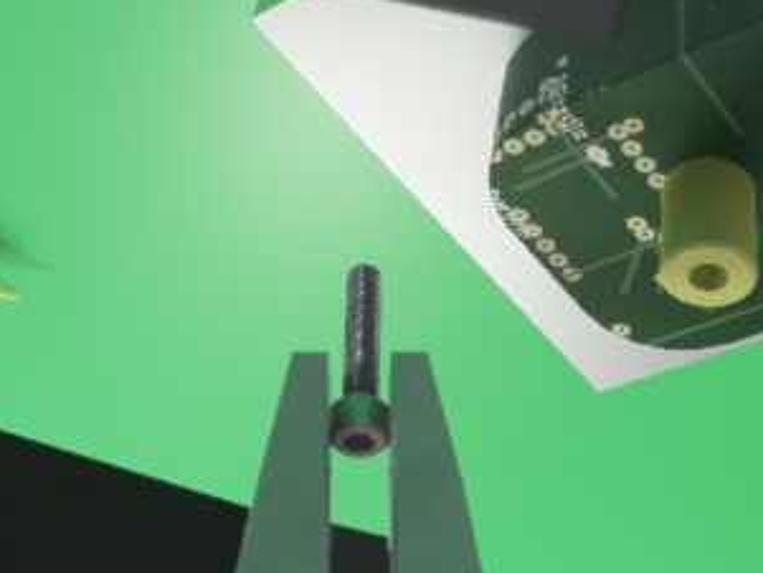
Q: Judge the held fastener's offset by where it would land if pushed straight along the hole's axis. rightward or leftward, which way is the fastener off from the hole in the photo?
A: leftward

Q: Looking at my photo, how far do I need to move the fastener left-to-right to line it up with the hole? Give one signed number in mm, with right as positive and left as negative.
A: +28.9 mm

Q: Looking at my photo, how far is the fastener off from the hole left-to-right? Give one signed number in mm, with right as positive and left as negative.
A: -28.9 mm

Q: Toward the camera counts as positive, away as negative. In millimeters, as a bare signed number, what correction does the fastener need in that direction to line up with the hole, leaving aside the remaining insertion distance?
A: -3.1

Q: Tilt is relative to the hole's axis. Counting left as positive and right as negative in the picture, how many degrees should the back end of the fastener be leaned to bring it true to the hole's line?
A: 8°

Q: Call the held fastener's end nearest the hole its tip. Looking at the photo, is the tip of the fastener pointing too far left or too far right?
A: It's pointing too far left.
